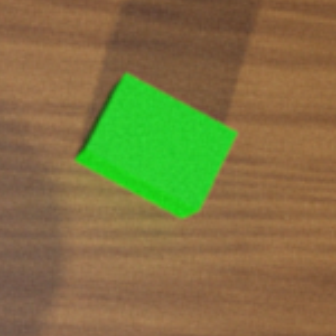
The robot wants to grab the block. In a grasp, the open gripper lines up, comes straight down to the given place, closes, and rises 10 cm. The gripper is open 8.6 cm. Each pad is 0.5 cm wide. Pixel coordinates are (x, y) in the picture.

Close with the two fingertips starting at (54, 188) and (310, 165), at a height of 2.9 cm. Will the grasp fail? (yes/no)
yes
